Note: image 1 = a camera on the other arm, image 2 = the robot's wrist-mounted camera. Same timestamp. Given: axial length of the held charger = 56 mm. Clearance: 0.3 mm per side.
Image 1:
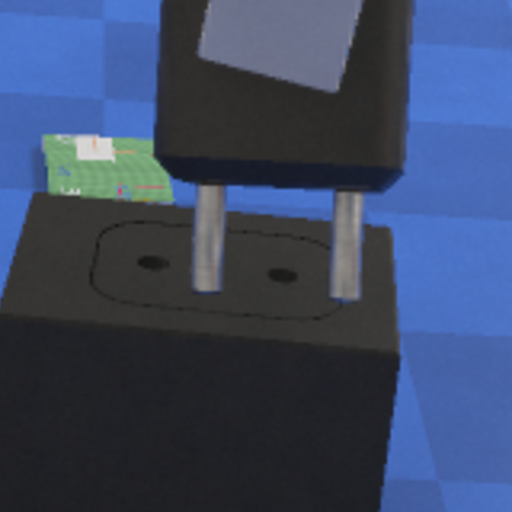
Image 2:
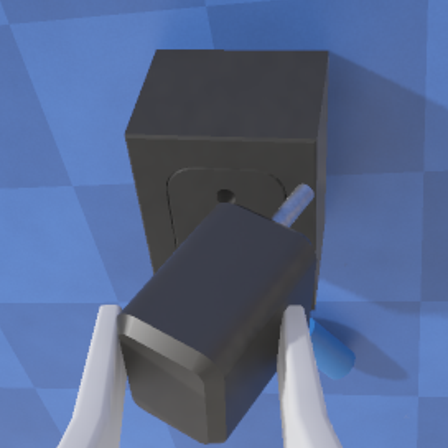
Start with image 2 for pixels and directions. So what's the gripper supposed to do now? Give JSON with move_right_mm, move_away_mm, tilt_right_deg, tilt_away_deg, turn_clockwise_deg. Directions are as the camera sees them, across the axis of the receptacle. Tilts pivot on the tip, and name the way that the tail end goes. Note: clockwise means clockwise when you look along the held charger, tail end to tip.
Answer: {"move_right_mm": -17.6, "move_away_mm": 11.4, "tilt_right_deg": 24, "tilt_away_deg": -7, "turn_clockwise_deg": -5}
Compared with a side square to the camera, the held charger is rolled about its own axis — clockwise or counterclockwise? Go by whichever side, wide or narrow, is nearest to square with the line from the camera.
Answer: Counterclockwise
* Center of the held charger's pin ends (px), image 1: (274, 298)
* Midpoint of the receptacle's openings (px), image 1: (218, 269)
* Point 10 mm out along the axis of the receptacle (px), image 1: (224, 206)
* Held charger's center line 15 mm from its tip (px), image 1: (280, 189)
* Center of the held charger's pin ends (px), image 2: (303, 220)
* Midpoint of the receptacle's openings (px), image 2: (228, 227)
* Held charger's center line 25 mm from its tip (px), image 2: (246, 291)
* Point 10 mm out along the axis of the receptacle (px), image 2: (222, 255)
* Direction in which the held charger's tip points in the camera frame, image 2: [0.55, -0.70, 0.45]
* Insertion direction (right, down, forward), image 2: [0.15, -0.78, 0.61]
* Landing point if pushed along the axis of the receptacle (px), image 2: (306, 204)
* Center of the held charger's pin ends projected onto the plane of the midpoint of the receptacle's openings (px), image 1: (270, 333)
